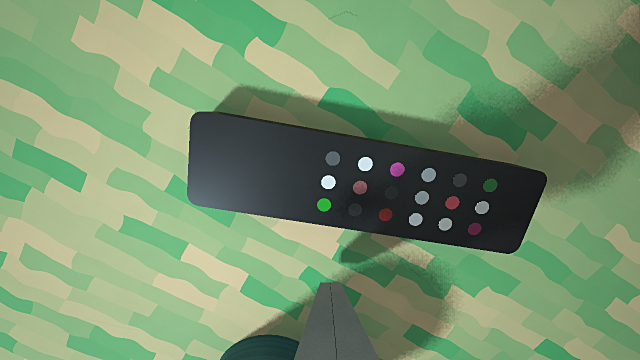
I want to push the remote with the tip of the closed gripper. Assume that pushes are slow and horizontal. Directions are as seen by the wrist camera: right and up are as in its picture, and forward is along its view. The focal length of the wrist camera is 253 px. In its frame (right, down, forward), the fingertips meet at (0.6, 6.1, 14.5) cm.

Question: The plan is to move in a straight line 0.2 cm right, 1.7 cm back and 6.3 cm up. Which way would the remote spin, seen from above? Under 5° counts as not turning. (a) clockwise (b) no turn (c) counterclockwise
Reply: a
